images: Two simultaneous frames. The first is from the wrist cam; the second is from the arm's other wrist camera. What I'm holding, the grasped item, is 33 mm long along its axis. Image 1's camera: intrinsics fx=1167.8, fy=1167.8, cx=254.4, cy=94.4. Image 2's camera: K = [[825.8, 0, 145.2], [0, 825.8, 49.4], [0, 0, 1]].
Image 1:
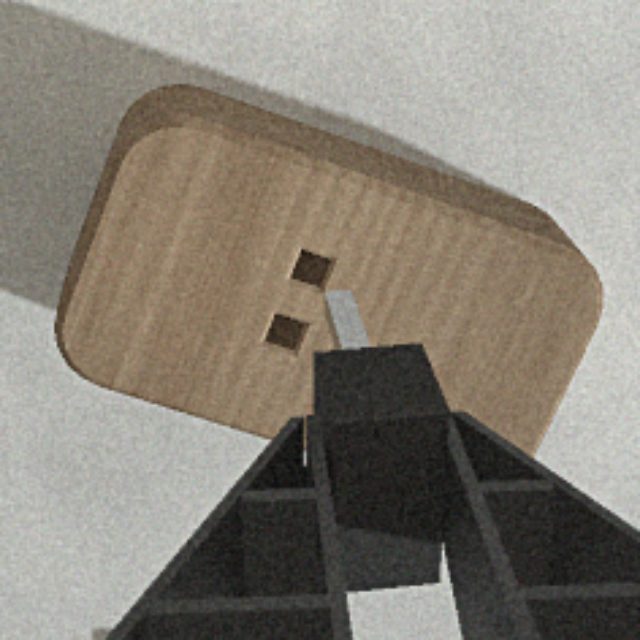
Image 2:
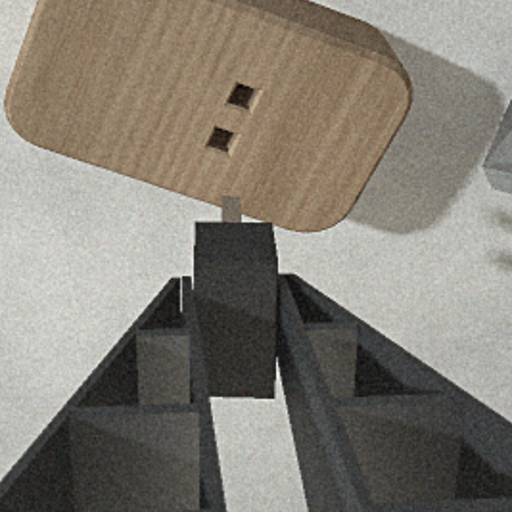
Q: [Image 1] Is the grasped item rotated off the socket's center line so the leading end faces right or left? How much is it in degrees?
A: Left, 2°
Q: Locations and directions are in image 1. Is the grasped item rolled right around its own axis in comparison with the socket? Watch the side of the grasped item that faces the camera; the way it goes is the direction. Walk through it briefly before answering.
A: Across its leading end, its midline runs from (324, 339) to (350, 337)
Matched to the socket, that would run from (325, 335) to (349, 342)
So it's rolled about 23° left
=> No
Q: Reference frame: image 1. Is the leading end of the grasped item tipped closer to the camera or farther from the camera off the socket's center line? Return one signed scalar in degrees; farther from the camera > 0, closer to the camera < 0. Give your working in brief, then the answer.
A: Leading end at (337, 338)
30 mm back along its center line: (383, 490)
If it were straight, that would be at (369, 458)
The difference has a component of 36.4 px farther from the camera
At about 7.75 px/mm, that's 36.4 / 7.75 = 4.7 mm
Its tail end leans asin(4.7 / 30) = 9° that way, so its leading end points closer to the camera
=> -9
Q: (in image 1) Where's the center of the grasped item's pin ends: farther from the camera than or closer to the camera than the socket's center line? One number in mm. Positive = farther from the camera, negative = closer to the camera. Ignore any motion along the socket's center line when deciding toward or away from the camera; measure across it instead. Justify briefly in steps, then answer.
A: Image 1: leading end at (337, 338), socket at (297, 302)
Image 2: leading end at (230, 232), socket at (233, 120)
Let g be the gap along the axis, d the offset away from image 1's camera, and s the offset to the right in image 1
s ≈ 4.5 mm
In image 1 it looks 6.0 mm out along the axis: 0.42 g + 0.91 d - 0.02 s = 6.0
In image 2 it looks 21.6 mm out along the axis: 0.49 g - 0.87 d + 0.03 s = 21.6
Solving: g = 30.6 mm, d = -7.4 mm
=> -7.4
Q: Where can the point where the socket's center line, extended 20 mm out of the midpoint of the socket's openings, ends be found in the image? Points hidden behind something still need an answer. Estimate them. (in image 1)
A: (309, 358)
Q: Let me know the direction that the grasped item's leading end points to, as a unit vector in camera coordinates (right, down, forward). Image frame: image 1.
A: [-0.11, -0.39, 0.92]
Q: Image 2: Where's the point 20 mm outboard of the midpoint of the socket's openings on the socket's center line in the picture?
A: (241, 167)
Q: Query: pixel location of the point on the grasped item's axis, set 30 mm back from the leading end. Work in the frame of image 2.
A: (234, 322)
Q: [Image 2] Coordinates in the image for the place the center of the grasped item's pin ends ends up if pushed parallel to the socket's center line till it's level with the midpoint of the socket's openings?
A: (219, 151)
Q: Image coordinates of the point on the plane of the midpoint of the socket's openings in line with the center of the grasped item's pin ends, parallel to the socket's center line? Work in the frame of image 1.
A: (314, 254)
